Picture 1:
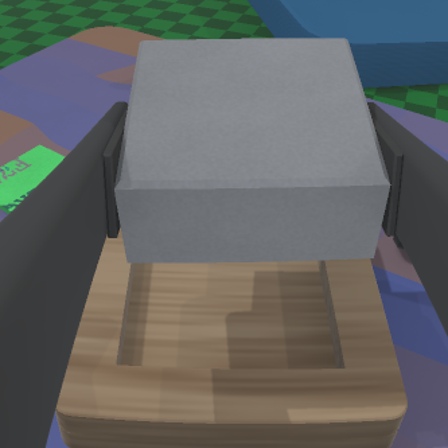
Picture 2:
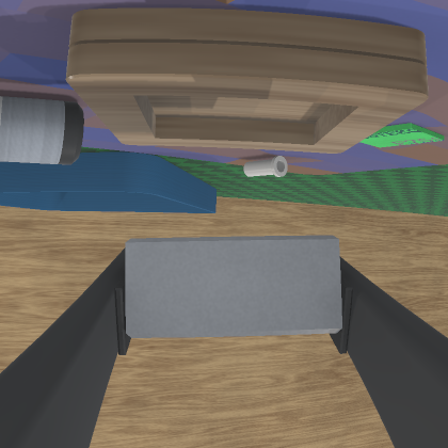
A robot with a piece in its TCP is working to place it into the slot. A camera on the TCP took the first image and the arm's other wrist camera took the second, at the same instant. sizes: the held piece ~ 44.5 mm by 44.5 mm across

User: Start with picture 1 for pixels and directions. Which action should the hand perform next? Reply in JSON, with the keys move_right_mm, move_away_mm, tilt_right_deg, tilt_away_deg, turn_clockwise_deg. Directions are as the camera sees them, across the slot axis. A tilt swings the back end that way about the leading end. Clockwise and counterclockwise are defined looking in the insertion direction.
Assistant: {"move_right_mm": -2.1, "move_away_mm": 0.8, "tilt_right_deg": 2, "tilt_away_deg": 9, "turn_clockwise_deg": 0}
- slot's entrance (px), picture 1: [229, 289]
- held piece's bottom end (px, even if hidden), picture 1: [247, 180]
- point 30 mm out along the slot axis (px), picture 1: [236, 185]
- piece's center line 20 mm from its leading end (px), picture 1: [248, 101]
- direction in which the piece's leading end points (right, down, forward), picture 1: [0.02, 0.78, 0.62]
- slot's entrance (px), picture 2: [240, 123]
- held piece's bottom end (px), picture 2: [228, 249]
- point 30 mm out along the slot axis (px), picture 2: [236, 241]
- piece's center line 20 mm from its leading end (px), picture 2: [230, 331]
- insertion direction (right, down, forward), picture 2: [0.04, -1.00, -0.04]
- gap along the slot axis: 32.1 mm
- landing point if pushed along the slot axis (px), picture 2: [232, 122]
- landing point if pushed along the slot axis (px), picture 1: [238, 292]

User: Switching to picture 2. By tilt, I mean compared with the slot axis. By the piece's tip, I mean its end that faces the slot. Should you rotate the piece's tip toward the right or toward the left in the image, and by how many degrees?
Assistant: Toward the right, 4°

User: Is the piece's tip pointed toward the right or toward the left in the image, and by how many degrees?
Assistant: Toward the left, 4°

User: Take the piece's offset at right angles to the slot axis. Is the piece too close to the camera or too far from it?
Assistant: Too close

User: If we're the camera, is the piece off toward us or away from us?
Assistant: toward us
